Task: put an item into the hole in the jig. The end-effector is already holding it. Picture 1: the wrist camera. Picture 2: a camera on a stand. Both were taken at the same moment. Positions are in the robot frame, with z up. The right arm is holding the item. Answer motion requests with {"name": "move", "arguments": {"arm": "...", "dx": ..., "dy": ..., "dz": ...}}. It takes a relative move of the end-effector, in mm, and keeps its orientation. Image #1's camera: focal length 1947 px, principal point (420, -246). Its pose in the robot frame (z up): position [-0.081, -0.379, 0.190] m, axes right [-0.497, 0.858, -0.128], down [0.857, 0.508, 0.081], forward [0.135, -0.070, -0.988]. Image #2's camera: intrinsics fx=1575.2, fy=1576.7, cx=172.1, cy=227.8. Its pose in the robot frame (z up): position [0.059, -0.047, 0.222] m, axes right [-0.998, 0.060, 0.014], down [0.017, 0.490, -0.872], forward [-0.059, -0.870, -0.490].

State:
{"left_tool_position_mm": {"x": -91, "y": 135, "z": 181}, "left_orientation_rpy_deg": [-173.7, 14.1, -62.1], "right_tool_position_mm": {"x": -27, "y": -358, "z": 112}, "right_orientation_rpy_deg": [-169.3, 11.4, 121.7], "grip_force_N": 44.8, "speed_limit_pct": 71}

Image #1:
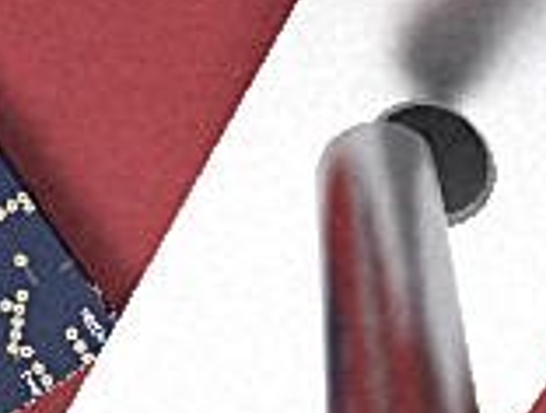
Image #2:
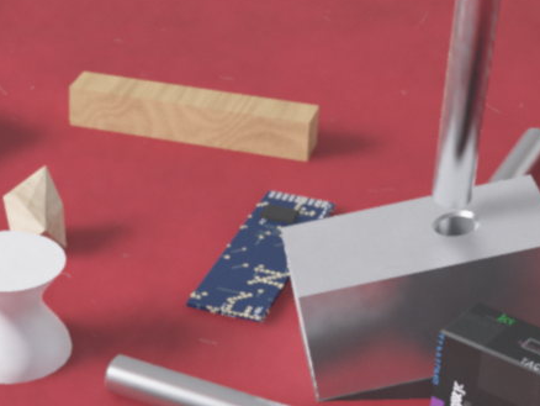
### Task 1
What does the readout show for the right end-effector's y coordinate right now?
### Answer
-358 mm

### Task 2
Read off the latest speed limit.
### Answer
71%
